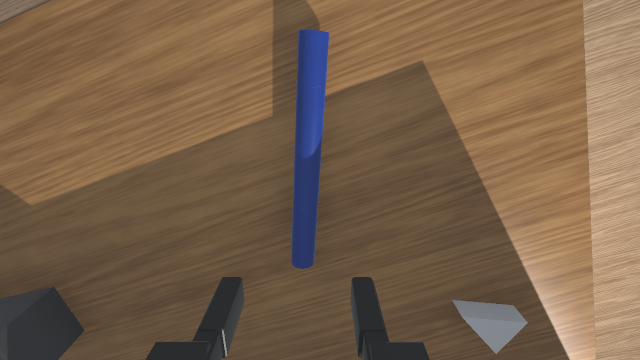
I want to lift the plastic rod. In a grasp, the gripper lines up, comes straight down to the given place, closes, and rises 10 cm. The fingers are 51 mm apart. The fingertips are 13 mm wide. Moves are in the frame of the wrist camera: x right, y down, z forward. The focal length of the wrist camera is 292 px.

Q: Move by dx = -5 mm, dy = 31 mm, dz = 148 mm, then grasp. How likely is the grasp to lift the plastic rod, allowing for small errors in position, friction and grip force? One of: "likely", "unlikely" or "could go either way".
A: could go either way
